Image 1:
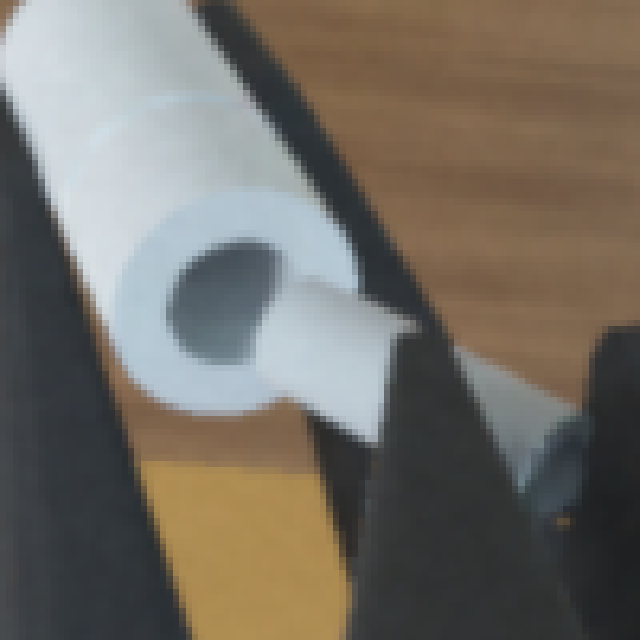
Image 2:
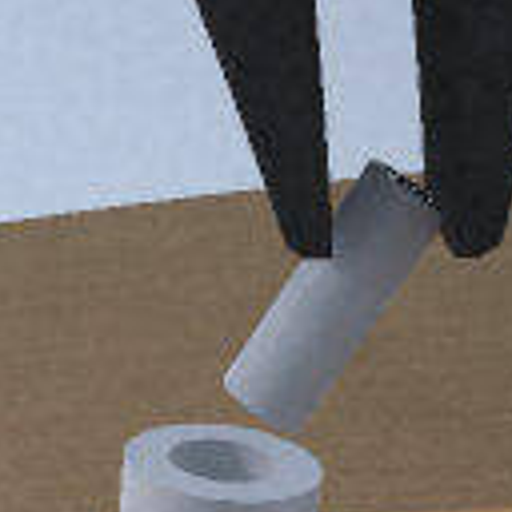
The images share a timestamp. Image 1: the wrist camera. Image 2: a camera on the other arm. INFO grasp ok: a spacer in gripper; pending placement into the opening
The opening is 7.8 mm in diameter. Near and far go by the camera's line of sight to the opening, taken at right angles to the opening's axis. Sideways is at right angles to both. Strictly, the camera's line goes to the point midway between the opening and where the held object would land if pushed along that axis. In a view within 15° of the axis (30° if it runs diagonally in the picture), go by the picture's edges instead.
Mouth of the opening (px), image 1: (235, 304)
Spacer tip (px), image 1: (297, 332)
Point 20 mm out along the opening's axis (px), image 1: (344, 505)
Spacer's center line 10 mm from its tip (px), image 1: (435, 406)
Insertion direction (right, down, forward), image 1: [-0.10, -0.46, 0.88]
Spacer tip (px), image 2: (261, 404)
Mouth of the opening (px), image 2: (223, 460)
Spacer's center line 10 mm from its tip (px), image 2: (342, 287)
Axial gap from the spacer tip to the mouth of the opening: 4.3 mm
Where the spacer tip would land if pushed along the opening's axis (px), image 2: (255, 461)
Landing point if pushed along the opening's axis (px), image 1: (275, 294)
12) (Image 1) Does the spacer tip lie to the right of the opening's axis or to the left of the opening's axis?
Right
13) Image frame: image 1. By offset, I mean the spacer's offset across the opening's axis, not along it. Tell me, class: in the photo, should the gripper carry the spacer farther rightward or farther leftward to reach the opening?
It should carry it farther leftward.
